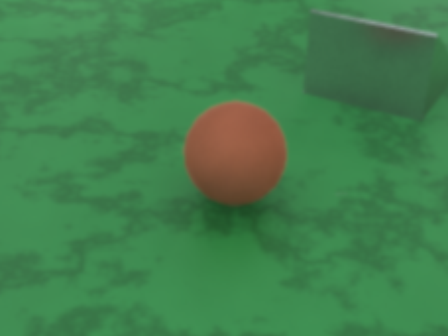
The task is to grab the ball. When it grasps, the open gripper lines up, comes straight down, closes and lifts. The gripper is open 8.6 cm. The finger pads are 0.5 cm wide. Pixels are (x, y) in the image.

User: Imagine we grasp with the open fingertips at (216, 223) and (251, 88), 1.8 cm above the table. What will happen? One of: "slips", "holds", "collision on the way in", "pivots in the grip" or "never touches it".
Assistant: holds
